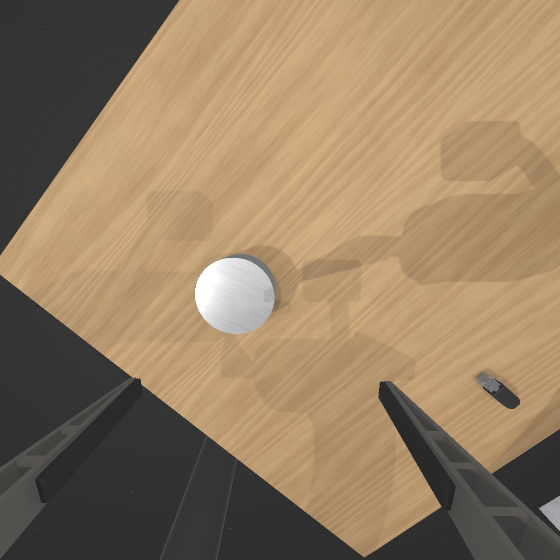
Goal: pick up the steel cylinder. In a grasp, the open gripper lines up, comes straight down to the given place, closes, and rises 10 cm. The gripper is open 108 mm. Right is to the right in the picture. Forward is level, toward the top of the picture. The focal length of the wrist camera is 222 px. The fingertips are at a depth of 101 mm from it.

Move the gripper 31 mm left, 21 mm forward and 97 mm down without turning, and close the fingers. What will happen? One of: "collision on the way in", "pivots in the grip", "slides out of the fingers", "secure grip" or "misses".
secure grip

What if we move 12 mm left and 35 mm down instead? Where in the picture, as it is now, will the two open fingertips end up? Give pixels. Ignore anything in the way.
[157, 347] and [334, 349]

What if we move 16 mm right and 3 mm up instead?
[173, 390] and [418, 394]

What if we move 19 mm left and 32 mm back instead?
[111, 442] and [332, 446]

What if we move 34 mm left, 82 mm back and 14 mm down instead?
[118, 489] and [297, 492]

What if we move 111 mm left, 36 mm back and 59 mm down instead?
[50, 374] and [192, 376]

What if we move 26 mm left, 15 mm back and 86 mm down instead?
[176, 333] and [303, 334]

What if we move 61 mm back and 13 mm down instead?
[169, 464] and [359, 467]

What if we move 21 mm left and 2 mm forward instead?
[96, 381] and [332, 385]
